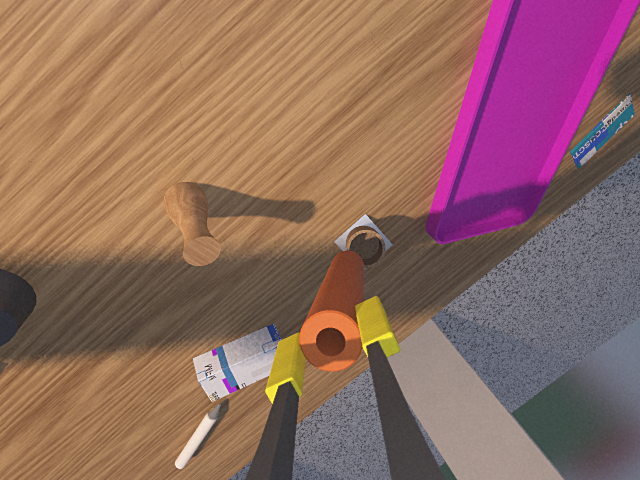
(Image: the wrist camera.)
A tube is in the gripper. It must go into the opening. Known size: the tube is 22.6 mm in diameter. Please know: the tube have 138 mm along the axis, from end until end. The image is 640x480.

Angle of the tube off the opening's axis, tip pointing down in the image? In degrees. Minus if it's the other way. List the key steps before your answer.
Tip at x=347, y=266
50 mm back along its center line: x=343, y=283
If it were straight, that would be at x=349, y=284
The difference has a component of 1.0 px up in the image
At about 1.71 px/mm, that's 1.0 / 1.71 = 0.6 mm
Its back end leans asin(0.6 / 50) = 1° that way, so its tip points down in the image
Final answer: 1

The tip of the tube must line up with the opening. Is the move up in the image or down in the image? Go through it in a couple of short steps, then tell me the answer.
Tip at x=347, y=266, opening at x=366, y=249
Gap along the axis ≈ 0.9 mm
Pushed straight in, it lands at x=347, y=266
Its miss has a component of 17.4 px down in the image
Scale that way ≈ 1.42 px/mm
Offset = 17.4 / 1.42 = 12.3 mm
Final answer: Up

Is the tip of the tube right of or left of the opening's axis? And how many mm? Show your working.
Tip at x=347, y=266, opening at x=366, y=249
Gap along the axis ≈ 0.9 mm
Pushed straight in, it lands at x=347, y=266
Its miss has a component of 18.3 px left
Scale that way ≈ 1.45 px/mm
Offset = 18.3 / 1.45 = 12.6 mm
Final answer: Left, 12.6 mm

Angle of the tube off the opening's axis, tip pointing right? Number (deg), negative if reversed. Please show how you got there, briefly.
Tip at x=347, y=266
50 mm back along its center line: x=343, y=283
If it were straight, that would be at x=349, y=284
The difference has a component of 6.0 px left
At about 1.76 px/mm, that's 6.0 / 1.76 = 3.4 mm
Its back end leans asin(3.4 / 50) = 4° that way, so its tip points right
Final answer: 4
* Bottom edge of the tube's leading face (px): x=347, y=282
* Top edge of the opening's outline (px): x=366, y=232
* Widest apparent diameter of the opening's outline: 33 px
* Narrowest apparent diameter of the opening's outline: 32 px
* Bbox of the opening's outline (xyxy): [349, 232, 382, 265]
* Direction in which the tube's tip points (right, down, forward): [0.11, -0.13, 0.99]
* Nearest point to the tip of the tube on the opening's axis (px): x=366, y=249
